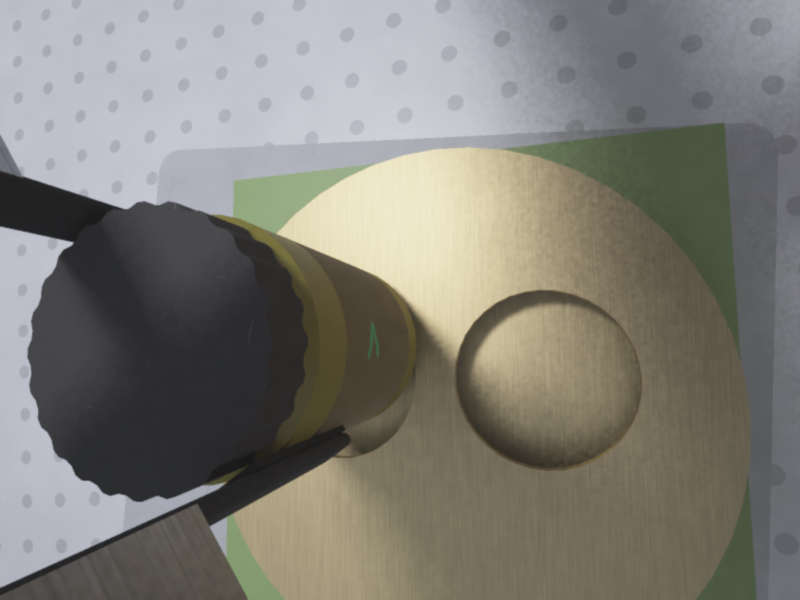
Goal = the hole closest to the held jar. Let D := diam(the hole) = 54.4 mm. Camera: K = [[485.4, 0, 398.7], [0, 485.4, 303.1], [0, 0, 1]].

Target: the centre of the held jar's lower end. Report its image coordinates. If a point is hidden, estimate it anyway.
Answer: (342, 345)

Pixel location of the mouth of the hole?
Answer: (338, 376)

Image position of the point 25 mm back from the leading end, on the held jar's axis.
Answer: (309, 345)

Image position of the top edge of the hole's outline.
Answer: (332, 298)

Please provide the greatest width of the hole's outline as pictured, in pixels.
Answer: 160

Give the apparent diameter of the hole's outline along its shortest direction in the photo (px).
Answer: 146

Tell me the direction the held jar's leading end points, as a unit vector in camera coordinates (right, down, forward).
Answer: [0.28, 0.08, 0.96]

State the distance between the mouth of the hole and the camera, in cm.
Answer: 16.9 cm

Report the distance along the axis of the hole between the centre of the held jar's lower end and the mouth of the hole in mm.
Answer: 1.6 mm

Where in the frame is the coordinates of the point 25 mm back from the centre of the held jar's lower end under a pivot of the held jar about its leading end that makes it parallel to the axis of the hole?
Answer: (309, 345)

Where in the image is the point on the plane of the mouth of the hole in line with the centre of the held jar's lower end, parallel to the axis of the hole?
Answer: (344, 345)

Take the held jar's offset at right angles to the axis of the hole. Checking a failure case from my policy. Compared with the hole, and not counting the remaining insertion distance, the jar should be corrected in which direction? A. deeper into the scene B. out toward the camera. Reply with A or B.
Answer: A

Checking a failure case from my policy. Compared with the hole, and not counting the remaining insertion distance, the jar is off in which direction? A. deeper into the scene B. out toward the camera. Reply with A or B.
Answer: B

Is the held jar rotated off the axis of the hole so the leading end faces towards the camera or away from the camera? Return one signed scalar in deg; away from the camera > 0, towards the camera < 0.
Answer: 0

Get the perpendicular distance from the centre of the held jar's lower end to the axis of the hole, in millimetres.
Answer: 10.9
